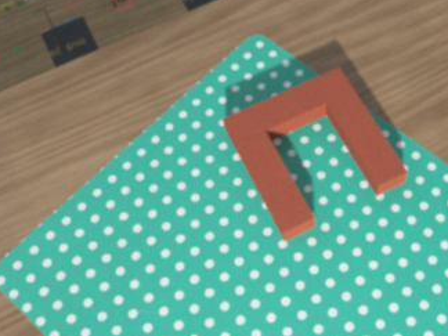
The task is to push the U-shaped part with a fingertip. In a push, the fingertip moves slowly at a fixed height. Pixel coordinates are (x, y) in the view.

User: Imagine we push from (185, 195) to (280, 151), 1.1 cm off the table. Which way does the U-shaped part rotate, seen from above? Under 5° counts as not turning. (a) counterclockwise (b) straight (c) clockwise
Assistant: b
